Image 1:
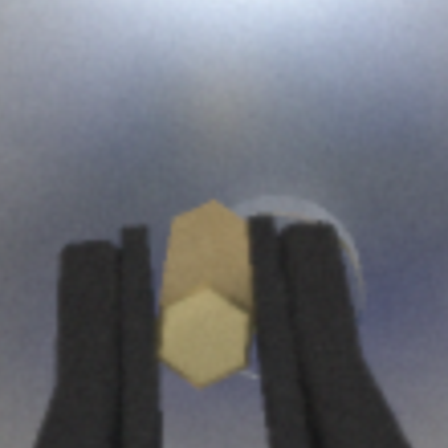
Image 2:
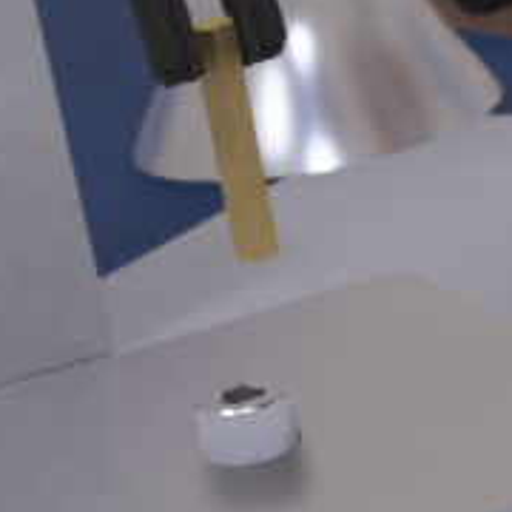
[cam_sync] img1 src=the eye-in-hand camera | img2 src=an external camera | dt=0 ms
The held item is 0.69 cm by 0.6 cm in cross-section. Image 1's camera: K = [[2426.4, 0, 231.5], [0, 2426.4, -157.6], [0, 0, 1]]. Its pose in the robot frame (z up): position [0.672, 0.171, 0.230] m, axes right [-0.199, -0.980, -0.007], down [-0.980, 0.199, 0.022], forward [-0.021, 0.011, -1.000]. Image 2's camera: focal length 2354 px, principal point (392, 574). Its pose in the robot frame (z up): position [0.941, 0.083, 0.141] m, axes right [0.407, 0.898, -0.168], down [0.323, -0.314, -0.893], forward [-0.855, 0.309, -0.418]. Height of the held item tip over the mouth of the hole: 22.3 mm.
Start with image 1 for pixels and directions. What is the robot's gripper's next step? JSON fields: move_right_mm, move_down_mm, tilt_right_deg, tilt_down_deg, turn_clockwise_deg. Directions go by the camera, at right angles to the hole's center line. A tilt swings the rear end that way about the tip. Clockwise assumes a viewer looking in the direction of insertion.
{"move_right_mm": 5.5, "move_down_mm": 8.7, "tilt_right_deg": 0, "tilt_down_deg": 1, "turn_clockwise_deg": 14}
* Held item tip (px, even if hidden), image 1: (210, 244)
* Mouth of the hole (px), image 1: (278, 297)
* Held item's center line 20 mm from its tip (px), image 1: (207, 295)
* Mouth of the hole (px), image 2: (241, 393)
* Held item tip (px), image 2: (258, 255)
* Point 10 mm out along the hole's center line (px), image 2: (227, 328)
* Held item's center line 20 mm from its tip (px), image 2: (229, 115)
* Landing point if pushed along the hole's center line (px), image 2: (288, 403)
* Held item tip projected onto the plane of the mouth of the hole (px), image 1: (214, 194)
